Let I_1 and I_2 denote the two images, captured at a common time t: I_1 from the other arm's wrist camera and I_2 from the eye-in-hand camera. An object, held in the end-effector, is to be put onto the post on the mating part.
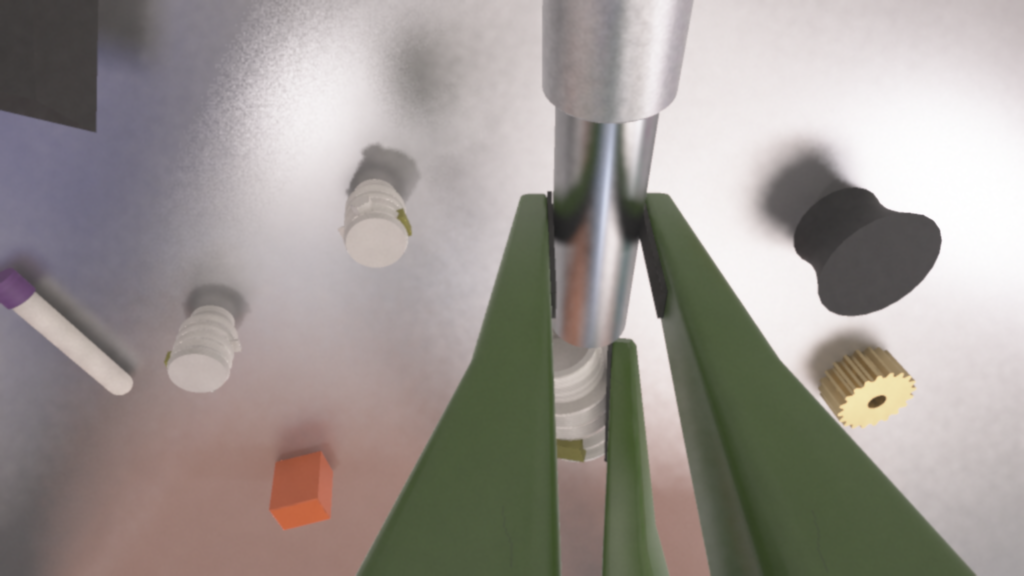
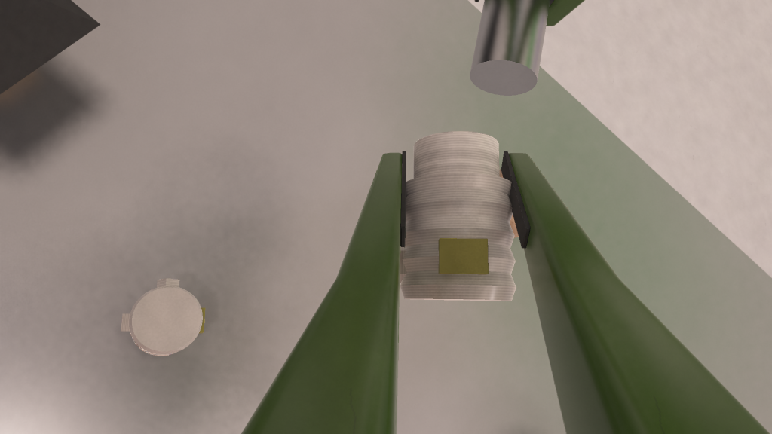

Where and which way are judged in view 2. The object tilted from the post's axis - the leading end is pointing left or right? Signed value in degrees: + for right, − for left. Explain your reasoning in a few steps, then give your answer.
Leading end at x=455, y=145
30 mm back along its center line: x=456, y=272
If it were straight, that would be at x=431, y=269
The difference has a component of 25.9 px right
At about 4.51 px/mm, that's 25.9 / 4.51 = 5.7 mm
Its rear end leans asin(5.7 / 30) = 11° that way, so its leading end points left
So: -11

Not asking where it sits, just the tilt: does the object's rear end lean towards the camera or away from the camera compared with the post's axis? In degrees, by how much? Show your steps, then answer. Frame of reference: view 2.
If it were straight, the object would be seen about 67° from end-on
It's seen about 72° from end-on
Its rear end leans 72 - 67 = 5° away from the camera, so its leading end points towards the camera
So: away, 5°

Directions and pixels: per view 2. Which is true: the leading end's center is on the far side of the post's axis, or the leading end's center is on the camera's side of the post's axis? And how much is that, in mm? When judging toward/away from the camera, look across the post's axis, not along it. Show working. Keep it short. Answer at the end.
View 2: leading end at x=455, y=145, post at x=502, y=78
View 1: leading end at x=555, y=342, post at x=588, y=318
Let g be the gap along the axis, d the offset away from view 2's camera, and s the offset to the right in view 2
s ≈ -7.9 mm
In view 2 it looks 16.1 mm out along the axis: 0.86 g + 0.51 d + 0.02 s = 16.1
In view 1 it looks 6.3 mm out along the axis: 0.64 g - 0.75 d + 0.15 s = 6.3
Solving: g = 16.5 mm, d = 4.1 mm
So: far side, 4.1 mm
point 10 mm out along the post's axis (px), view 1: x=585, y=347
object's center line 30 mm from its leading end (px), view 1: x=576, y=410
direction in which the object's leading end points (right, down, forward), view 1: [-0.24, -0.65, -0.72]
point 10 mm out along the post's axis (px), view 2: x=495, y=117
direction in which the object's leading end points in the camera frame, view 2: [0.02, -0.99, 0.17]
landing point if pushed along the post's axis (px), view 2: x=467, y=83
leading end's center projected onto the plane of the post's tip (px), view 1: x=557, y=294

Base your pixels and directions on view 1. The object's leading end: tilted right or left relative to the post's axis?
left
